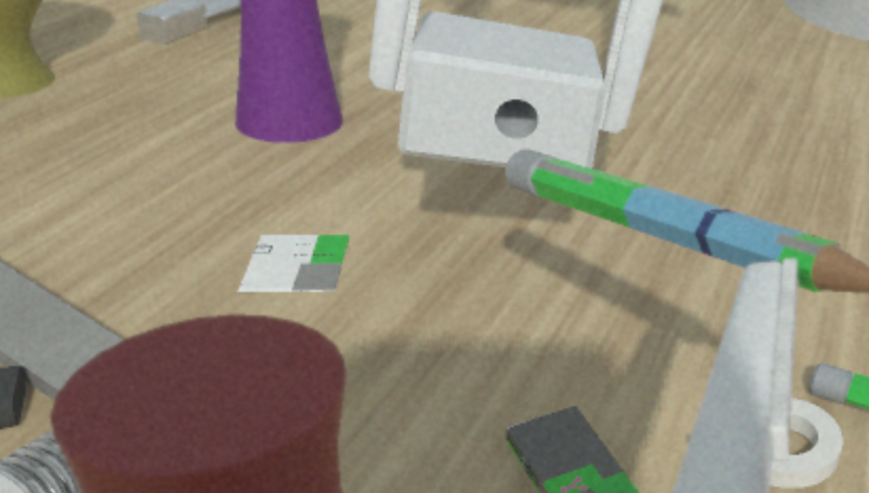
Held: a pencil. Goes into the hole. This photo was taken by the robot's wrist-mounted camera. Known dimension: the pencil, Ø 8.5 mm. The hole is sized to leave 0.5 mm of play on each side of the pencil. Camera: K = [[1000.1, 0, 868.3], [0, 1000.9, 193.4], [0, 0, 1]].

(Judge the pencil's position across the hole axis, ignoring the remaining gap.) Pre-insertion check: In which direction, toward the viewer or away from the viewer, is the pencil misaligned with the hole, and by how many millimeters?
Away from the viewer, 0.9 mm

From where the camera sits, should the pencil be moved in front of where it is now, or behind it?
in front

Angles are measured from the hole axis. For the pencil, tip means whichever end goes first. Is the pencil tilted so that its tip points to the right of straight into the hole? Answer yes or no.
no

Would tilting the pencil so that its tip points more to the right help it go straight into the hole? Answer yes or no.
yes

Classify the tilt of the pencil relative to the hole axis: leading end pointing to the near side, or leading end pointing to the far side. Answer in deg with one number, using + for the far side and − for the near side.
+9

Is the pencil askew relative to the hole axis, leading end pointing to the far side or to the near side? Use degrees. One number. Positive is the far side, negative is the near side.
+9

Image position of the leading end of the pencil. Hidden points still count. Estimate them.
(521, 168)

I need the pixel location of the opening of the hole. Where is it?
(516, 119)

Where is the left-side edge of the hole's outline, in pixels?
(494, 118)

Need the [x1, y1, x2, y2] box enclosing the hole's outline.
[494, 99, 538, 138]

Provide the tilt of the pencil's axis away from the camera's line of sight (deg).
34

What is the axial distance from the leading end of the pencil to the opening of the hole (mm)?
29.6

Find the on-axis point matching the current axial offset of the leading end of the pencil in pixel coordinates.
(516, 164)

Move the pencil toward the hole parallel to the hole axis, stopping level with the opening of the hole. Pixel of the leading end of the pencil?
(521, 122)
